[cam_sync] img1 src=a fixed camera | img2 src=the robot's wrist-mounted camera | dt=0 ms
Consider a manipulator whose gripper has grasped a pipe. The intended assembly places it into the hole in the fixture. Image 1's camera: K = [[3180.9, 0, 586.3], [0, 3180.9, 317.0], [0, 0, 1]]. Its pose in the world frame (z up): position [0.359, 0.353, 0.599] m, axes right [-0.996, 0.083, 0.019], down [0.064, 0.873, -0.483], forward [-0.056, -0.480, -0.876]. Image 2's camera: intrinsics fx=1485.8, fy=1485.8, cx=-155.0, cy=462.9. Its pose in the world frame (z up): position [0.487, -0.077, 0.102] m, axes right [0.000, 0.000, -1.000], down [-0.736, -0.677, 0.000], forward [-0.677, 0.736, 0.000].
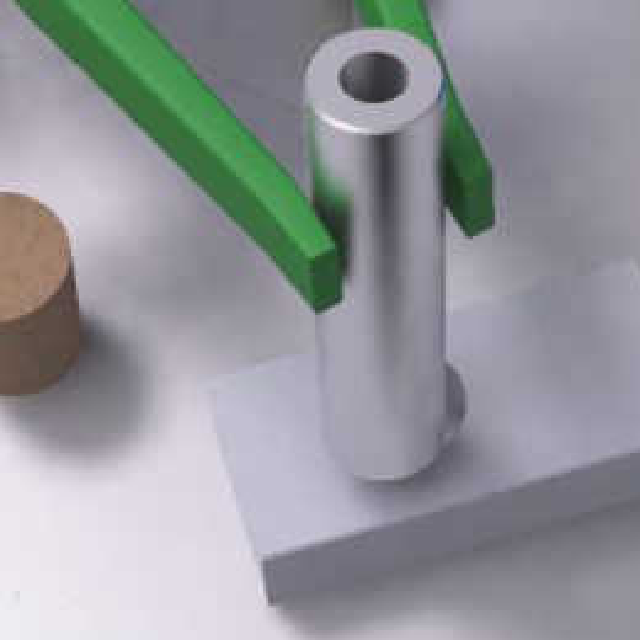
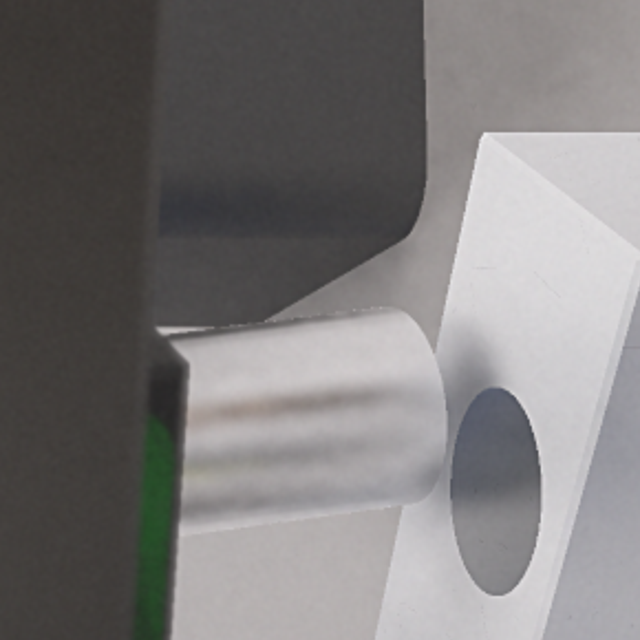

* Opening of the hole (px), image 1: (404, 402)
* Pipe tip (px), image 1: (383, 429)
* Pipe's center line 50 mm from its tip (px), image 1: (379, 271)
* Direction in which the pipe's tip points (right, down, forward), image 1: [-0.03, 0.62, 0.79]
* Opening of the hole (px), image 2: (493, 491)
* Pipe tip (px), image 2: (395, 405)
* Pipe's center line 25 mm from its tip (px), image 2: (203, 431)
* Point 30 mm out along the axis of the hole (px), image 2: (247, 491)
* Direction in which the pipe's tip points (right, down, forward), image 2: [0.99, -0.13, 0.10]
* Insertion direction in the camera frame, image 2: [1.00, 0.00, 0.00]
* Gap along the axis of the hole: 10 mm
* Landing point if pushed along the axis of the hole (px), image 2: (475, 405)
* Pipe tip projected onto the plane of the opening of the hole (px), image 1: (385, 451)

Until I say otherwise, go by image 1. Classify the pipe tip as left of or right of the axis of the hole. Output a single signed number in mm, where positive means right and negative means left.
-5

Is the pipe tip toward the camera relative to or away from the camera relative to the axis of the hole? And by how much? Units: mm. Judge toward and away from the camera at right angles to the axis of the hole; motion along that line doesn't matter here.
Toward, 11 mm

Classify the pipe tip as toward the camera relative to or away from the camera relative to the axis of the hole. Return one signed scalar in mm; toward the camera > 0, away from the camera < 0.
11

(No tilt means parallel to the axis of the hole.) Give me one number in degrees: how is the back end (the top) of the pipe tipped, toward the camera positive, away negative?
-9°

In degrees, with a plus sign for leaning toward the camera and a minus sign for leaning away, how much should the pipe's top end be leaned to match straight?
+9°

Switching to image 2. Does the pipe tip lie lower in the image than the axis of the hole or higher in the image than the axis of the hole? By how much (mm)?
Higher, 11 mm

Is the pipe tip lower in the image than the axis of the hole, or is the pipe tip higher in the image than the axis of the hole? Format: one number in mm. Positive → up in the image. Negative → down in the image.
11
